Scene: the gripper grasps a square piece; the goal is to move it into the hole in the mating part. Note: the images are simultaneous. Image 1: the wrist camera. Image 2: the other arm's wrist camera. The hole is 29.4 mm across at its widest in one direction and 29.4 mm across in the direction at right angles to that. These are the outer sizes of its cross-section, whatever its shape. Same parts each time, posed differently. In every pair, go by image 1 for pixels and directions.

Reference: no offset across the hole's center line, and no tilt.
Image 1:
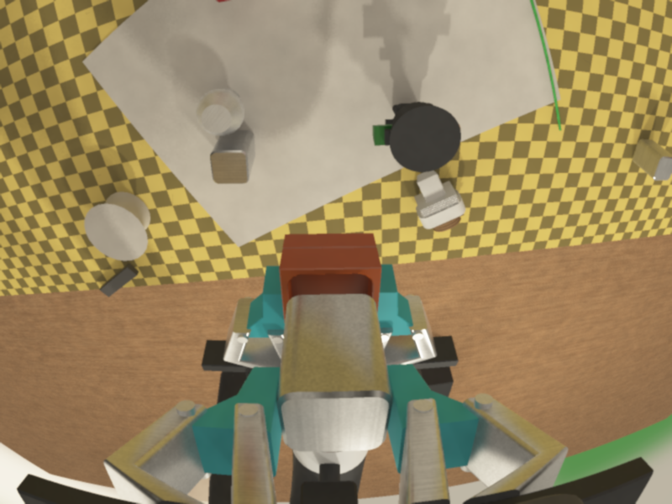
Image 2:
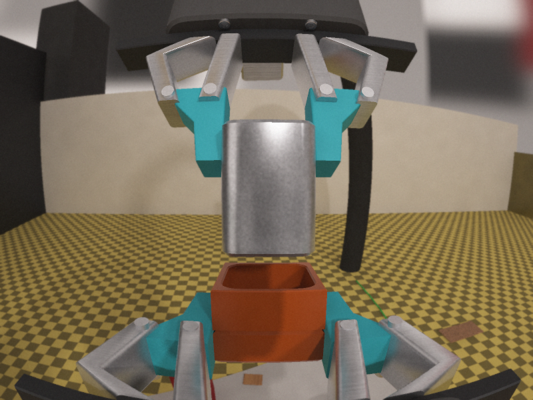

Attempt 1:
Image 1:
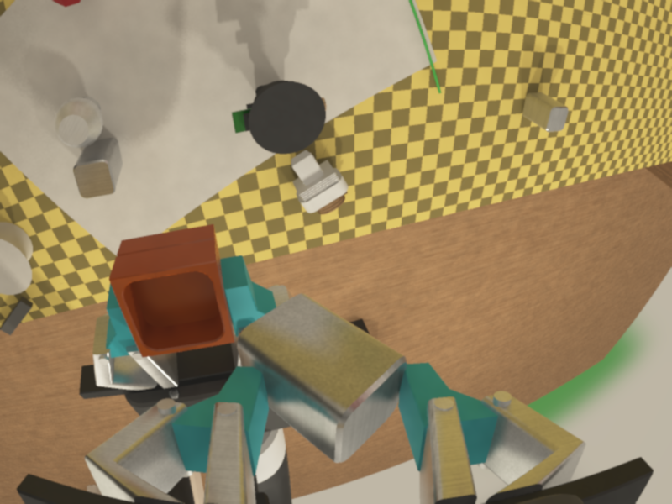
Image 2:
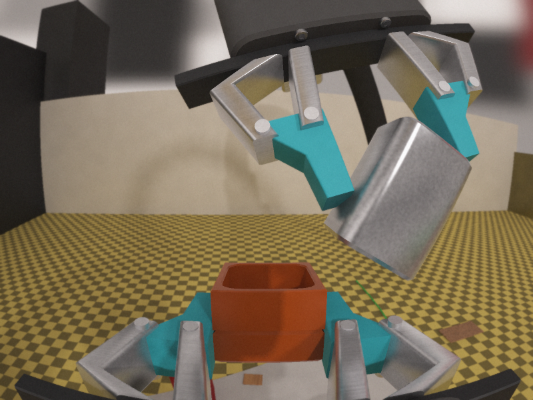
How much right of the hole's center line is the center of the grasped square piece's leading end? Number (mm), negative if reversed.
32

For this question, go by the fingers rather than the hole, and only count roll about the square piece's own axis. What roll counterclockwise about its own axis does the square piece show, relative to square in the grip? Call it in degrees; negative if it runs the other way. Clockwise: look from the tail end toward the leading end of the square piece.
-1

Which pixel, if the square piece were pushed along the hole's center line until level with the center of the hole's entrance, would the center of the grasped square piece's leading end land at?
[269, 322]

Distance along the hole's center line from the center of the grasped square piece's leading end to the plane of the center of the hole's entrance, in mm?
9 mm

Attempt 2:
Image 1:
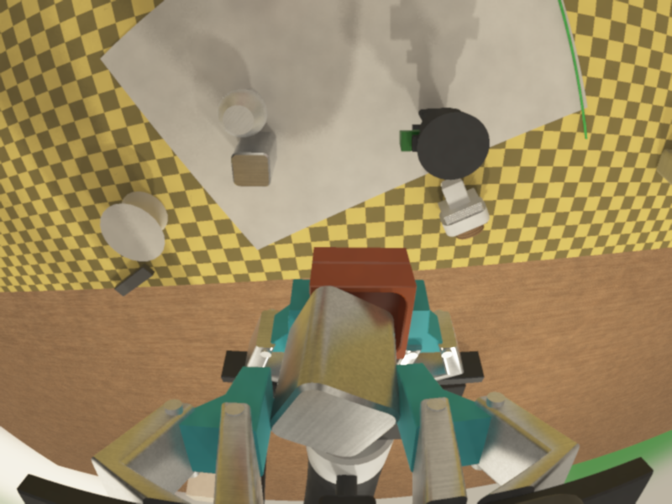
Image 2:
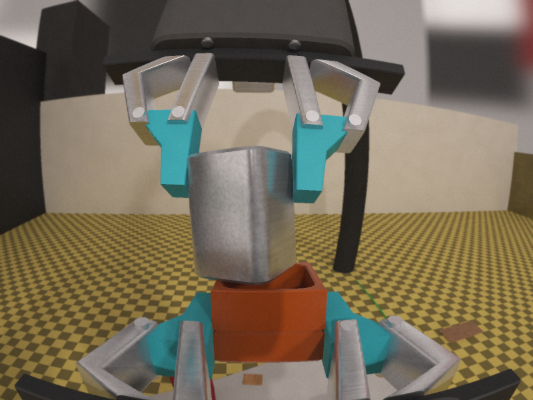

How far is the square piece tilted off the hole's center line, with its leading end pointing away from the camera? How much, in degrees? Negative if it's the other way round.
0

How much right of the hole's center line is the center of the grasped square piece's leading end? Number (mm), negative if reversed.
-7

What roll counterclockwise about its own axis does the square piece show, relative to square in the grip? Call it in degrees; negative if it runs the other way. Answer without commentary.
-27

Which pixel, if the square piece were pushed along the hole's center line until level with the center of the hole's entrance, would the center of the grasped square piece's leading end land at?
[340, 323]

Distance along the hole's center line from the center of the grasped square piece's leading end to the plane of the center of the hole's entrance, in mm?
1 mm

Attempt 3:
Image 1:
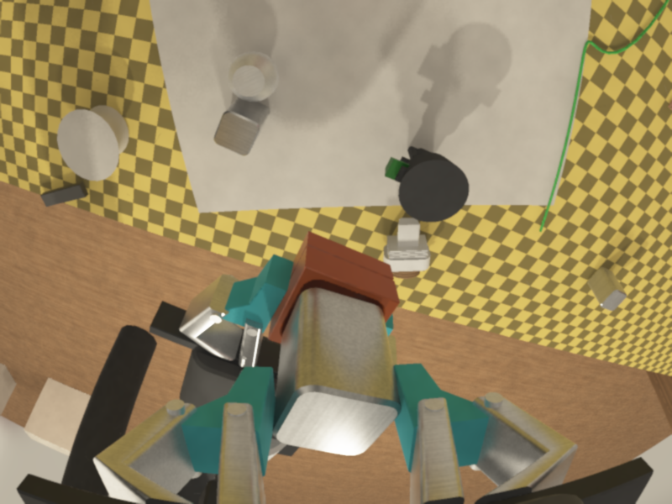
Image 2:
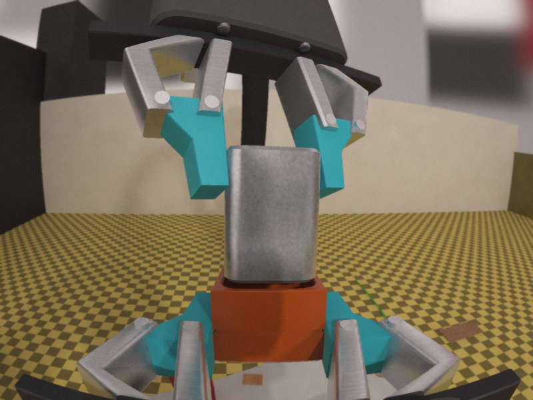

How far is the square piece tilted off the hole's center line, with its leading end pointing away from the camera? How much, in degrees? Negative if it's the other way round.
-1

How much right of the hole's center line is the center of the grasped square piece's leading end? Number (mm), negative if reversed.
0

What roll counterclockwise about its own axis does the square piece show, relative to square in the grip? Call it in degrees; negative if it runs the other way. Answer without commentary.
-22

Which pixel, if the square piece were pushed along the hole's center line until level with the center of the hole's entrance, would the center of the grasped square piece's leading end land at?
[331, 323]

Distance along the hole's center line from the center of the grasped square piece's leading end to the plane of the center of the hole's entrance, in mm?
1 mm

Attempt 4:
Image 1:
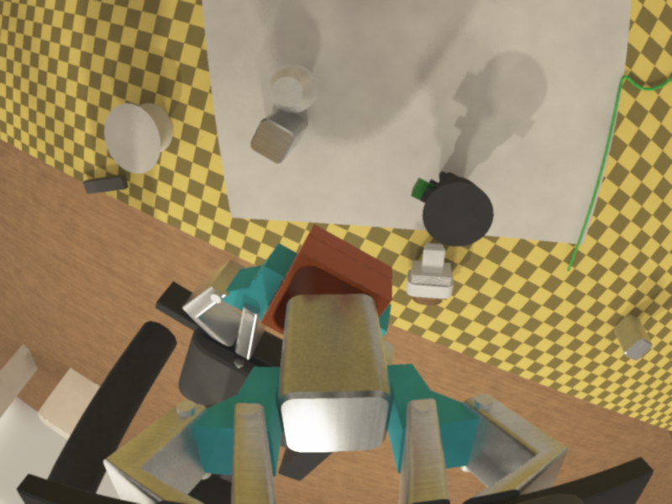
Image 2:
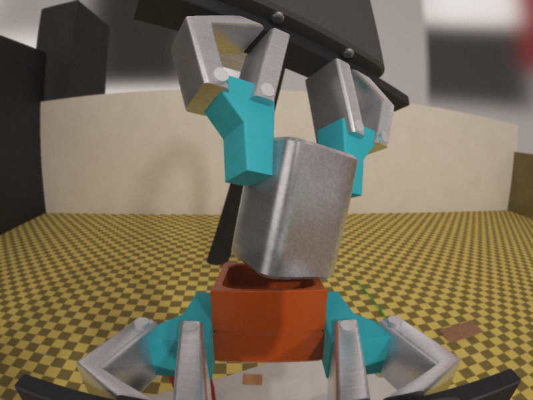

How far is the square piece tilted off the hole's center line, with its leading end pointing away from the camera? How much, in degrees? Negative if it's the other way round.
-4

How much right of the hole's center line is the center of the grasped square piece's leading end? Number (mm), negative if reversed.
4

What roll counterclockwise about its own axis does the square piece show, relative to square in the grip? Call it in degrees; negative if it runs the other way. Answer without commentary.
0

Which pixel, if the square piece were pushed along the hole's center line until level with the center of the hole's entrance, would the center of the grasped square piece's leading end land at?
[332, 320]

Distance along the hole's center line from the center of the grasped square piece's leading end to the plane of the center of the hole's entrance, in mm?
3 mm
